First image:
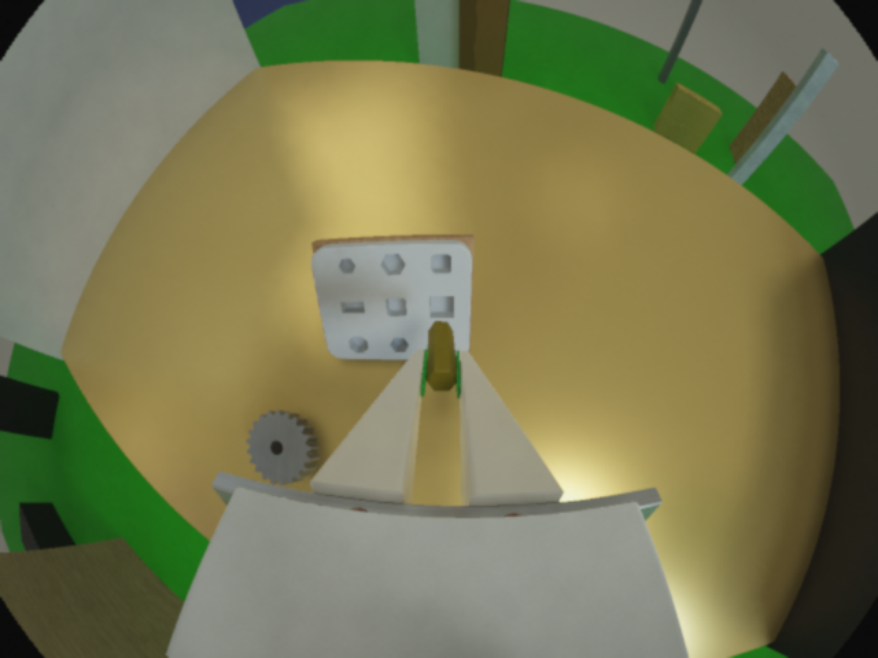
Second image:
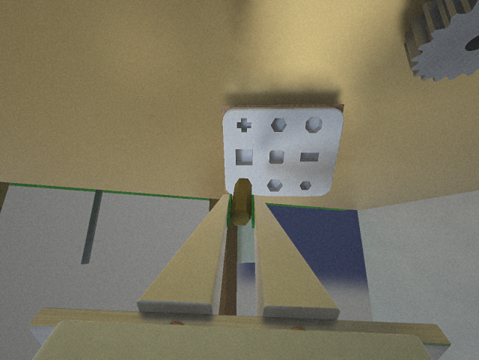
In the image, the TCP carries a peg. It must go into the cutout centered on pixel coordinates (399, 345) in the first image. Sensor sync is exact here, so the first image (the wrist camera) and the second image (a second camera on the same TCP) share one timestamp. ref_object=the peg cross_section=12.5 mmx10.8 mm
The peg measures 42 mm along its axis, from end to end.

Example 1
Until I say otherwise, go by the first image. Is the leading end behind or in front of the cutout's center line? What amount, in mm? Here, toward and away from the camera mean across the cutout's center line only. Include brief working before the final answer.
The first image: leading end at (440, 329), cutout at (399, 345)
The second image: leading end at (243, 184), cutout at (278, 125)
Let g be the gap along the axis, d the offset away from the first image's camera, and s the offset to the right in the first image
s ≈ 21.9 mm
In the first image it looks -12.3 mm out along the axis: 0.55 g + 0.83 d - 0.08 s = -12.3
In the second image it looks 22.1 mm out along the axis: 0.25 g - 0.69 d - 0.68 s = 22.1
Solving: g = 39.9 mm, d = -39.2 mm
Answer: 39.2 mm in front
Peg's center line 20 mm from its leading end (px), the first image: (441, 351)
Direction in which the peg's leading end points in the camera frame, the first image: [-0.01, -0.49, 0.87]
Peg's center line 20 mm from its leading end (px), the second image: (242, 198)
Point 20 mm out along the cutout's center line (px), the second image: (282, 131)
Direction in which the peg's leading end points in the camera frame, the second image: [0.06, -0.45, 0.89]
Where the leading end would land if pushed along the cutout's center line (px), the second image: (244, 164)
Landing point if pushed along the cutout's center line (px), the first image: (442, 297)
